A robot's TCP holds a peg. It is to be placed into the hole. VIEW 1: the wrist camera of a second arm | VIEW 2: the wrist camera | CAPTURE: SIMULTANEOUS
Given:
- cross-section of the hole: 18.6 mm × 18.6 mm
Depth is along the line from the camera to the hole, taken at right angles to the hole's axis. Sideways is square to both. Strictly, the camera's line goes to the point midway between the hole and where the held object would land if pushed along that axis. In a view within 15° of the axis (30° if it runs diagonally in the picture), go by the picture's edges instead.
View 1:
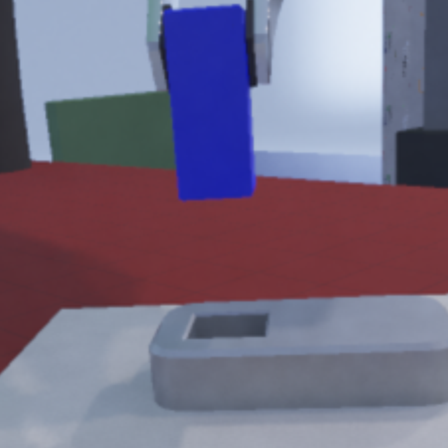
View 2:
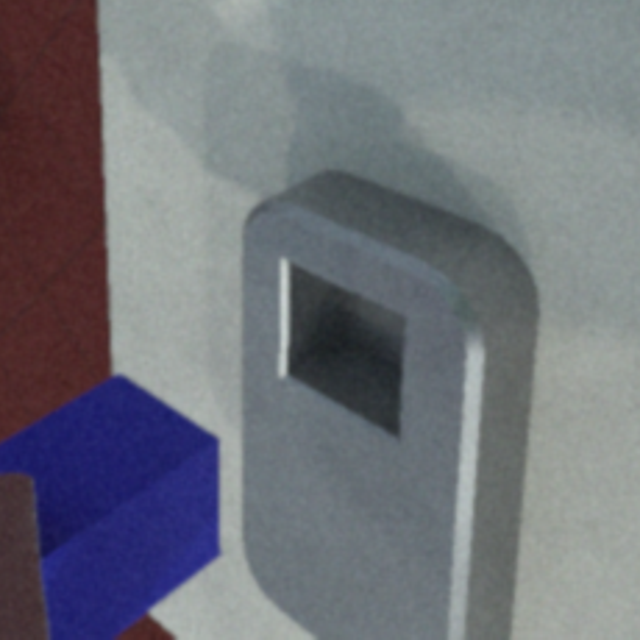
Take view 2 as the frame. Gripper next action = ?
It's lined up and straight, so guide it straight in.

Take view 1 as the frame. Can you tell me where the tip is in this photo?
(218, 193)

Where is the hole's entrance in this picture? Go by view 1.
(228, 324)

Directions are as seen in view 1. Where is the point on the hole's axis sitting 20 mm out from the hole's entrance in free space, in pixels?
(222, 243)

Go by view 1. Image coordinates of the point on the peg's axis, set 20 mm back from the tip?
(212, 103)

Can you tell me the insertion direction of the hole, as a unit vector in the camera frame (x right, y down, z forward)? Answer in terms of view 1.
[0.07, 0.94, 0.32]

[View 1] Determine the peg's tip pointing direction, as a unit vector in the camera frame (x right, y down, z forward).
[0.07, 0.94, 0.32]

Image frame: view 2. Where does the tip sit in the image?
(172, 459)

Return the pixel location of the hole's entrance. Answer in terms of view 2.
(338, 349)

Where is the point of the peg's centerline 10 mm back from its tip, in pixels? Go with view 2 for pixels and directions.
(111, 500)

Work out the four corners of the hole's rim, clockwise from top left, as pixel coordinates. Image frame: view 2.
(285, 263), (401, 319), (395, 441), (283, 376)

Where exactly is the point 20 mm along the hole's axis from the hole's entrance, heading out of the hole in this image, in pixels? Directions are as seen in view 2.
(240, 416)

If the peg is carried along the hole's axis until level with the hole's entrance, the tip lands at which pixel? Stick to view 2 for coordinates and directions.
(336, 348)

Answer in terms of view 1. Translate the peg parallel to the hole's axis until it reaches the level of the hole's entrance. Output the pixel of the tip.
(227, 324)
